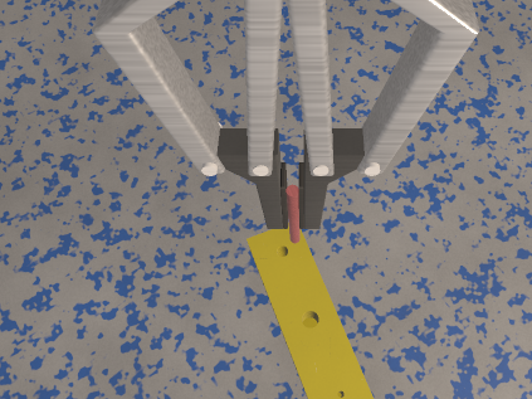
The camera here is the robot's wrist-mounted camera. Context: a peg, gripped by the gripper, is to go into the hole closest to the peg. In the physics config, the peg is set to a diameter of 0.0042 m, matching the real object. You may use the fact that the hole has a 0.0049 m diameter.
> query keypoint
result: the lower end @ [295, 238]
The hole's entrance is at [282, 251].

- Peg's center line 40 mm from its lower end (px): [292, 200]
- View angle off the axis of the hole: 17.5 degrees
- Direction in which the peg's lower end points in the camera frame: [0.00, 0.35, 0.94]
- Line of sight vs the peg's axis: 19.1 degrees
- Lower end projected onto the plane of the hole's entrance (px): [295, 241]
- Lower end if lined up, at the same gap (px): [282, 249]

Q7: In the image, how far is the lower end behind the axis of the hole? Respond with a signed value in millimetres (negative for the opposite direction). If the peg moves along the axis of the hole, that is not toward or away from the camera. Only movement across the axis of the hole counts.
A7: +4
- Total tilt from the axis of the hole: 0.3 degrees
